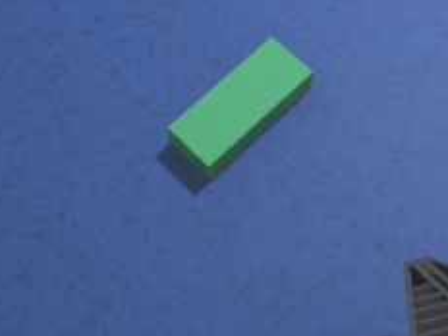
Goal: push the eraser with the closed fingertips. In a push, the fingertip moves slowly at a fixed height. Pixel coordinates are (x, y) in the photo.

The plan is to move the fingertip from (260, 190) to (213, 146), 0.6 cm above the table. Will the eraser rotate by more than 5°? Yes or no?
Yes
